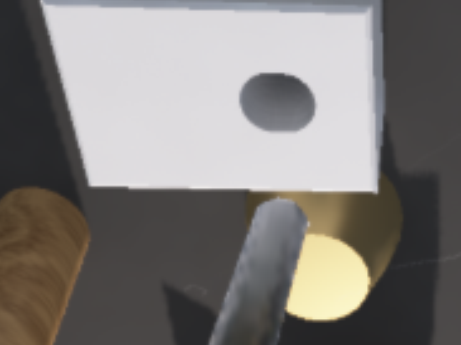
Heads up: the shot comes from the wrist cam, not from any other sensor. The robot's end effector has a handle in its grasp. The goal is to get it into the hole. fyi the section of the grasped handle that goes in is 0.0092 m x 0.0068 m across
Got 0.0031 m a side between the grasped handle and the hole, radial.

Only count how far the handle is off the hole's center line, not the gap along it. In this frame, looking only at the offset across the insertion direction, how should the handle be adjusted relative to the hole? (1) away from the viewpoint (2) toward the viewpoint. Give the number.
1
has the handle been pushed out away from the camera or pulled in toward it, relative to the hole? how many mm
pulled in toward the camera, 2 mm
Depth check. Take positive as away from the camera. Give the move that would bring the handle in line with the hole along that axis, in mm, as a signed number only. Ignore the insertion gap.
+2
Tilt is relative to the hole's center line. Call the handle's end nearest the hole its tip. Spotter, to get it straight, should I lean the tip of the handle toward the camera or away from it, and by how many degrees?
Toward the camera, 6°
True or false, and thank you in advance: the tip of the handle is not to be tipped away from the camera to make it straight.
True
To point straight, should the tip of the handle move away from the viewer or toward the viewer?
toward
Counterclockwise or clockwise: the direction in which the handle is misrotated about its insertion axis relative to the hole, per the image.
clockwise
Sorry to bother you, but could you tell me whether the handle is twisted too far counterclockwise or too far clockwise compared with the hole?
Clockwise
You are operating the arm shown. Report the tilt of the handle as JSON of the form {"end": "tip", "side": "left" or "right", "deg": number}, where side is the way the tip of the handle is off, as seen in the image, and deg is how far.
{"end": "tip", "side": "right", "deg": 3}
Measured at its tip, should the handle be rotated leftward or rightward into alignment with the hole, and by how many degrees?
Leftward, 3°
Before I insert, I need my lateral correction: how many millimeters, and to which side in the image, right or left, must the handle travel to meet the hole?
5 mm, left
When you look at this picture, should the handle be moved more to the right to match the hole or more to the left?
left
